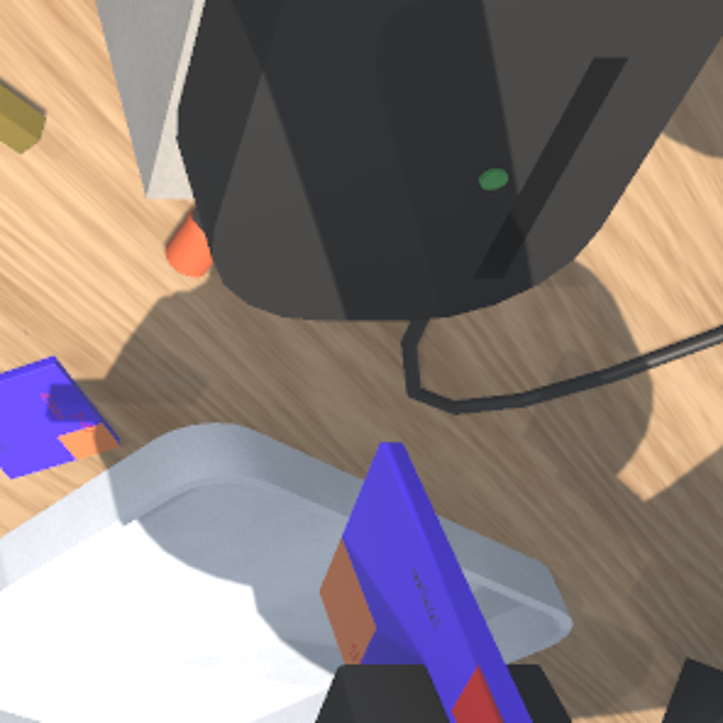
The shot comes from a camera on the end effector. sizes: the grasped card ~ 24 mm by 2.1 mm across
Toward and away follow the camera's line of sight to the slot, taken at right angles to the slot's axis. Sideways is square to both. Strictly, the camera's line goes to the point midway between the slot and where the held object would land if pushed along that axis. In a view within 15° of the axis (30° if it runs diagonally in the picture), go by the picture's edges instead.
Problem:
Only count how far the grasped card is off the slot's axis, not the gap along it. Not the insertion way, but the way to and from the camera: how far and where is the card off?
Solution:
33.4 mm too far from the camera
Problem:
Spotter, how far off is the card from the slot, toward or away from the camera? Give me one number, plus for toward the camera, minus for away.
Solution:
-33.4 mm
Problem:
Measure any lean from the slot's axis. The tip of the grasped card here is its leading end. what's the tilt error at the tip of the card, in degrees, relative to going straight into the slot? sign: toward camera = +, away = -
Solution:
-5°
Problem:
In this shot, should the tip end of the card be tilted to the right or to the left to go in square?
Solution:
It should be tilted to the right.
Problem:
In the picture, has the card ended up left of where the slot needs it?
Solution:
Yes
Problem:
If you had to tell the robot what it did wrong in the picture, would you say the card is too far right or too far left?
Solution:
I'd say it's too far left.
